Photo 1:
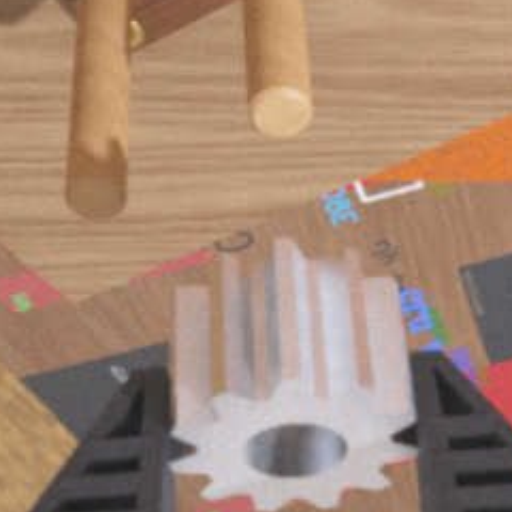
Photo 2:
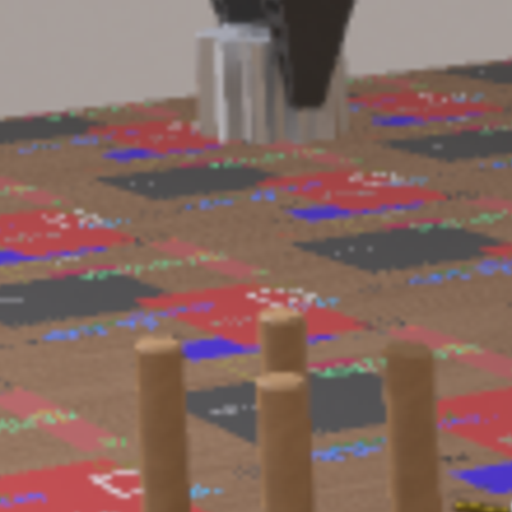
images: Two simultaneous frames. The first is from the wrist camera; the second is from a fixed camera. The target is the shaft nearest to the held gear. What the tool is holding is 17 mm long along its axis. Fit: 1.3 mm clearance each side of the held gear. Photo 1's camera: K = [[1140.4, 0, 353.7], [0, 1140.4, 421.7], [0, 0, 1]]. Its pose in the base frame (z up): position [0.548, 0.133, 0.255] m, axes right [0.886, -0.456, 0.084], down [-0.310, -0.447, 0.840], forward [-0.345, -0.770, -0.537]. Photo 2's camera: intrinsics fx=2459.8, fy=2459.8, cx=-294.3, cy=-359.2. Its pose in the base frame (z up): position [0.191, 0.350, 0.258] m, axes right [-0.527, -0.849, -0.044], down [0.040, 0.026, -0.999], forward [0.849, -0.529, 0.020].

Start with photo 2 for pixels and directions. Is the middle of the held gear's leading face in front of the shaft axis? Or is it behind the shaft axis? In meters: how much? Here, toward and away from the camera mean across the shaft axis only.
in front, 0.0010 m
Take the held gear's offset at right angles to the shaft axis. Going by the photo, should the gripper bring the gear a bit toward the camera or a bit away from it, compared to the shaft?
A bit away from the camera, 1.0 mm.
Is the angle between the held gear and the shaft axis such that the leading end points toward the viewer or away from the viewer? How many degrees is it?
0°
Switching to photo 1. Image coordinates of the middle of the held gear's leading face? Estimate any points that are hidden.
[286, 317]
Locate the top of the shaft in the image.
[280, 117]
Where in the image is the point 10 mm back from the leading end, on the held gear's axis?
[291, 393]
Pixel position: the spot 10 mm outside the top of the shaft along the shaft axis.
[284, 175]
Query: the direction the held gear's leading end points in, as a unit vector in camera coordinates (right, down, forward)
[-0.08, -0.84, 0.54]
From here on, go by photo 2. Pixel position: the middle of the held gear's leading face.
[273, 131]
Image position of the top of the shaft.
[281, 313]
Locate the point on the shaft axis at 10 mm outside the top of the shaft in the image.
[278, 254]
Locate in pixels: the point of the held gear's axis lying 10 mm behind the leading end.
[270, 73]
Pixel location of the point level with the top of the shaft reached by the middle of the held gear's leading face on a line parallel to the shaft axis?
[281, 314]
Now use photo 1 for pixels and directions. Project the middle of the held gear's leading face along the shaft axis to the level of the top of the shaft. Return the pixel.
[272, 115]
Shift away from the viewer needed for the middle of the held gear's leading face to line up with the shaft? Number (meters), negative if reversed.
0.0003
